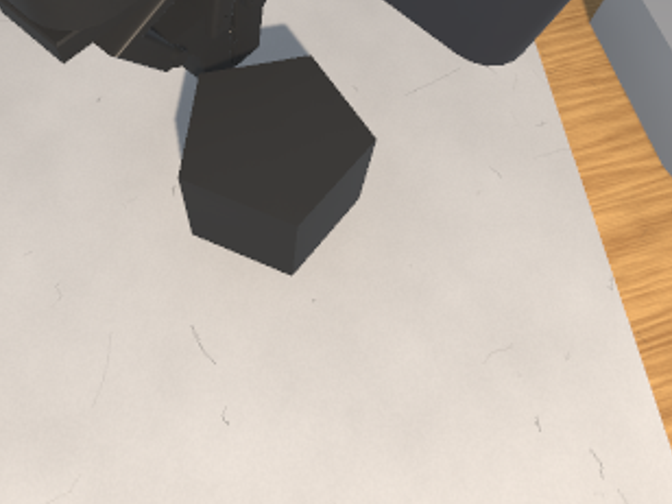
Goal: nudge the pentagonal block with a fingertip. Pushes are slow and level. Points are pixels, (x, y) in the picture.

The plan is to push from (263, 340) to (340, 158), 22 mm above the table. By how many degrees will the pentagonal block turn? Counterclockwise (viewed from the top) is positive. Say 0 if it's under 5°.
58
